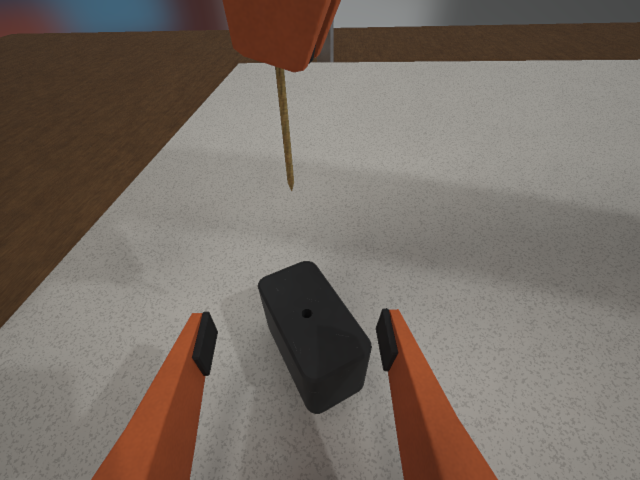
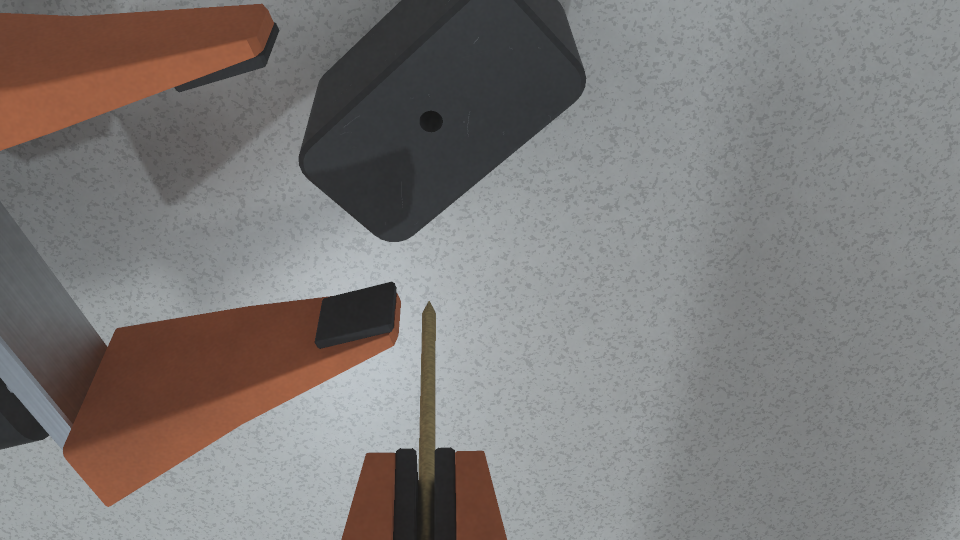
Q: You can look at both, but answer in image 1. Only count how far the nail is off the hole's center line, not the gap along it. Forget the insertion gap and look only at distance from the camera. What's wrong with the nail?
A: Too far from the camera.
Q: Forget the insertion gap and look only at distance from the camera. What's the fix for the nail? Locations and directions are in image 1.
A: Move it toward the camera.
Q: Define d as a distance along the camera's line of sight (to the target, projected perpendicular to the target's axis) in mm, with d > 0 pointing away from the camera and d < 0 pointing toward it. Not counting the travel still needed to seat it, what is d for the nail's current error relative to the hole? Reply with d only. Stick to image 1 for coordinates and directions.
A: 1
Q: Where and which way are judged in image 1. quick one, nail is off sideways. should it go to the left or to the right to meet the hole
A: to the right
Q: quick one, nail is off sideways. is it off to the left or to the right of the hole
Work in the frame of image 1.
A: to the left
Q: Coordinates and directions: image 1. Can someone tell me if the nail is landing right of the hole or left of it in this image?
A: It's landing left of it.
